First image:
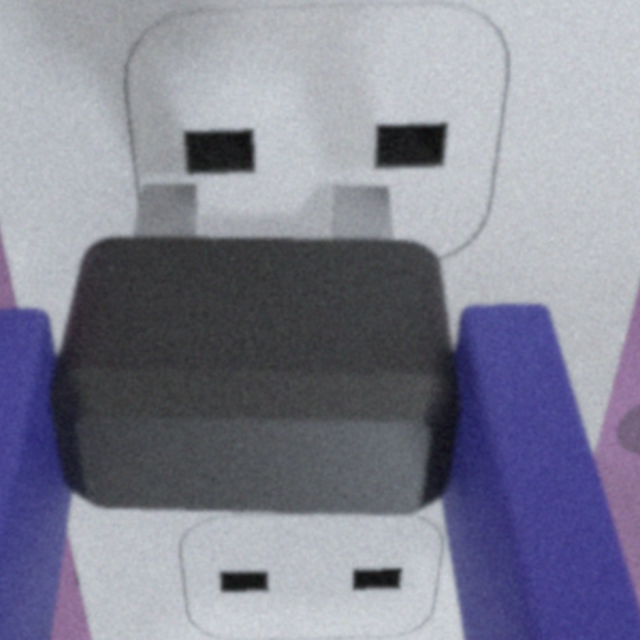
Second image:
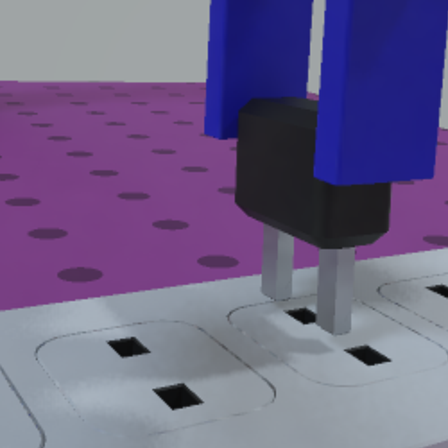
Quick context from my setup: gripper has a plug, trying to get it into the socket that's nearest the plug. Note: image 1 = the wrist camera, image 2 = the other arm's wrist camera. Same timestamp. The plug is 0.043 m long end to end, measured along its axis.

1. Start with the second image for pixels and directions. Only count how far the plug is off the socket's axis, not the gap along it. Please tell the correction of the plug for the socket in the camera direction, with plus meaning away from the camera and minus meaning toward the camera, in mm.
-2.3 mm
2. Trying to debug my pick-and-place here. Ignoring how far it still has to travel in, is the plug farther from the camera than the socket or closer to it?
Farther
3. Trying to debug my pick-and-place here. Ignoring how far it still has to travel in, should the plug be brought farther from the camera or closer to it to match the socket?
Closer
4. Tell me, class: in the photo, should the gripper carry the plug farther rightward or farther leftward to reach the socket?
It should carry it farther rightward.
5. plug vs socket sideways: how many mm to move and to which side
6.8 mm, right
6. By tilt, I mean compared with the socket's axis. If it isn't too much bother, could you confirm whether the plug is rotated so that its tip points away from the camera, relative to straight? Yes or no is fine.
No
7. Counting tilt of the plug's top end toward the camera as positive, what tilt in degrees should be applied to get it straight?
1.8°
